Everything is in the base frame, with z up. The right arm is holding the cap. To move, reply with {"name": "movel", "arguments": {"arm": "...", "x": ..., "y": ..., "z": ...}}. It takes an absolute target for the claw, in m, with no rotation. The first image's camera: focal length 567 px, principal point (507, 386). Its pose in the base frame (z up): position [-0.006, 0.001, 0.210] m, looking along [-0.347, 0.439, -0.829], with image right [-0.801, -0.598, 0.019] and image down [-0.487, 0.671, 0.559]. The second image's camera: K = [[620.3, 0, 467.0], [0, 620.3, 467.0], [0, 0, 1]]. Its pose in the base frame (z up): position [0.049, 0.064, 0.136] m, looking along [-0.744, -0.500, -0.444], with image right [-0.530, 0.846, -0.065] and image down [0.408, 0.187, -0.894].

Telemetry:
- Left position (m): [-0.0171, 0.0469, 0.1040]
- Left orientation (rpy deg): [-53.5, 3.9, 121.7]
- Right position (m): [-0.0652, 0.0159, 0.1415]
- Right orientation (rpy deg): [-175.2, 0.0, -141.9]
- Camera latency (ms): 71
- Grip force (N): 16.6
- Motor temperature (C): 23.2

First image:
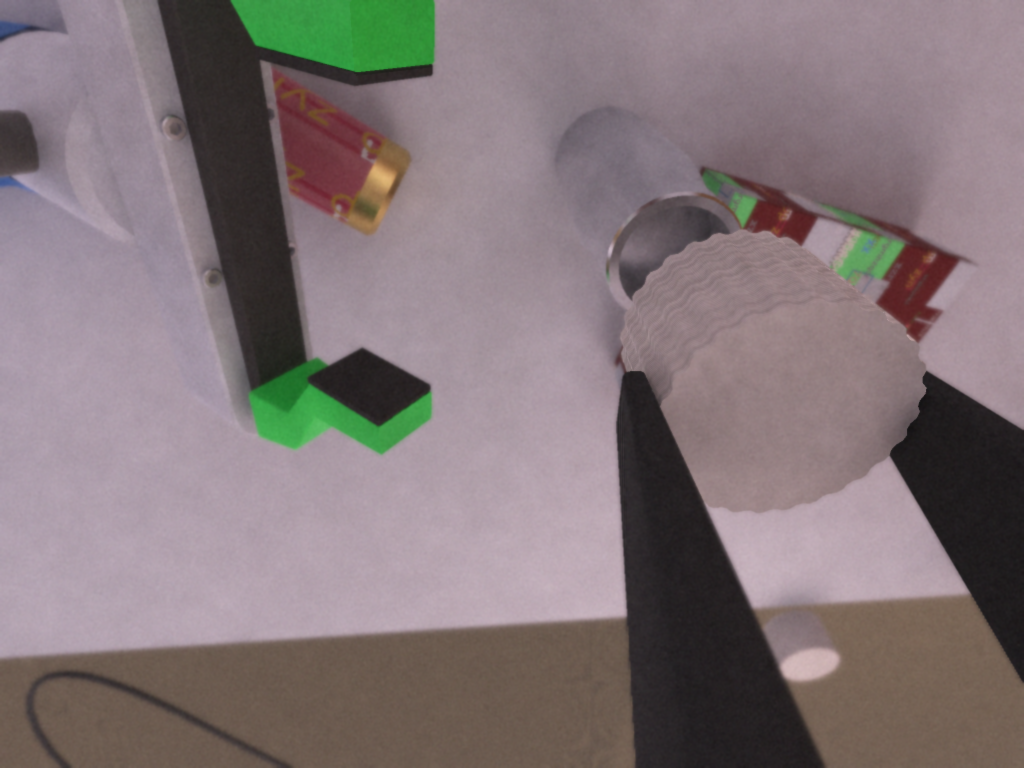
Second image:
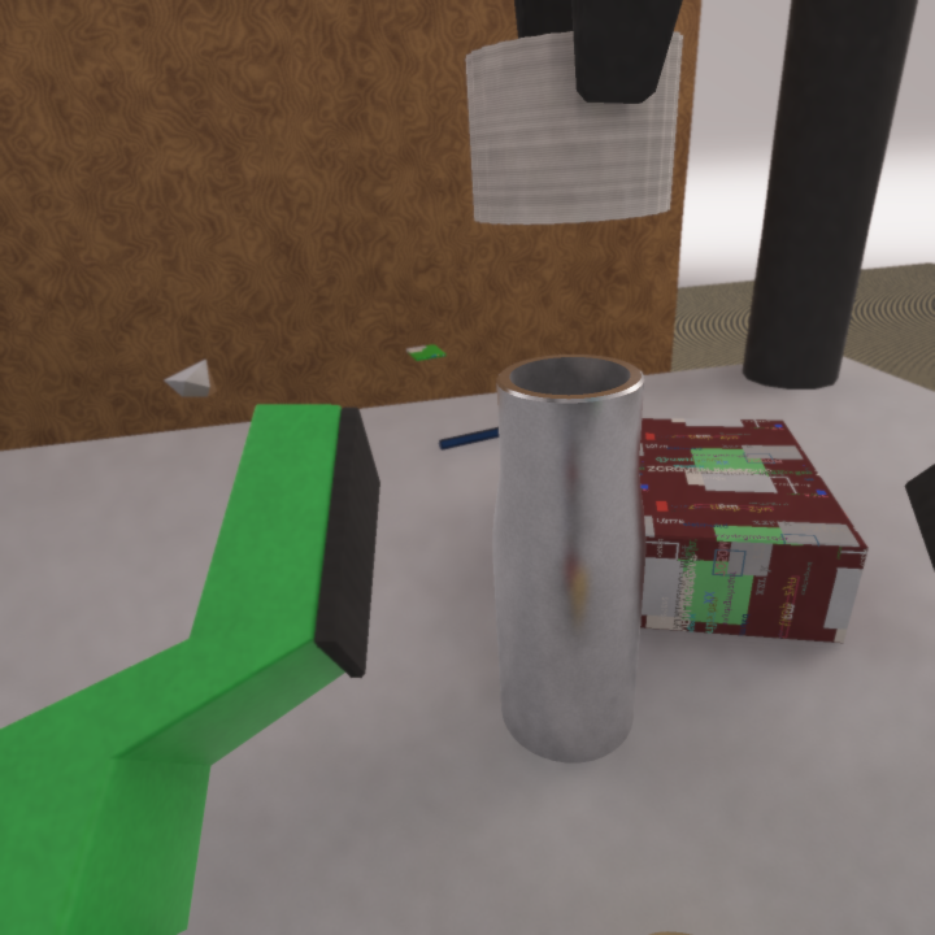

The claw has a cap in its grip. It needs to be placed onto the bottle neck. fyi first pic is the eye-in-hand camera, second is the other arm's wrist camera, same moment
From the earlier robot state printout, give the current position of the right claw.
[-0.0652, 0.0159, 0.1415]
